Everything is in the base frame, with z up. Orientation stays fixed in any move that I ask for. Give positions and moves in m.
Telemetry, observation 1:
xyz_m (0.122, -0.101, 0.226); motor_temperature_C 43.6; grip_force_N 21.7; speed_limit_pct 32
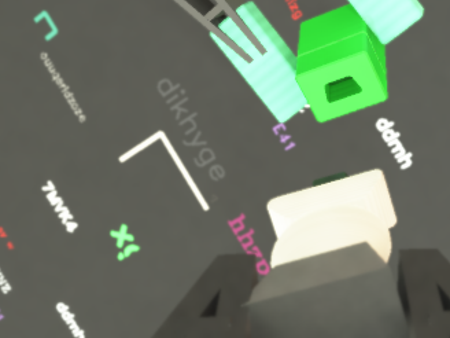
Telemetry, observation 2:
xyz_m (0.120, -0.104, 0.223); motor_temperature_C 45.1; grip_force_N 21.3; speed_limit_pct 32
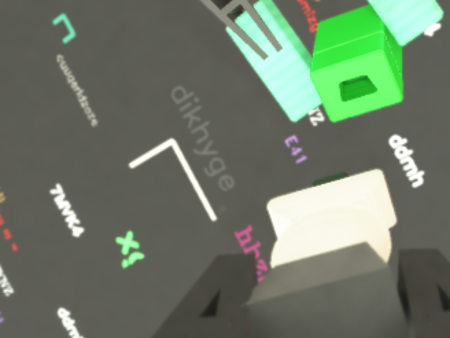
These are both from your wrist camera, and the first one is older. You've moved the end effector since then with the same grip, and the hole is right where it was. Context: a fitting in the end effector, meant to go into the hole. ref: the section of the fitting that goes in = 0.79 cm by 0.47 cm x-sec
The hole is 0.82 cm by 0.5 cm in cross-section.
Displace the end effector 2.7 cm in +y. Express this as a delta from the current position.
(0.000, 0.027, 0.000)
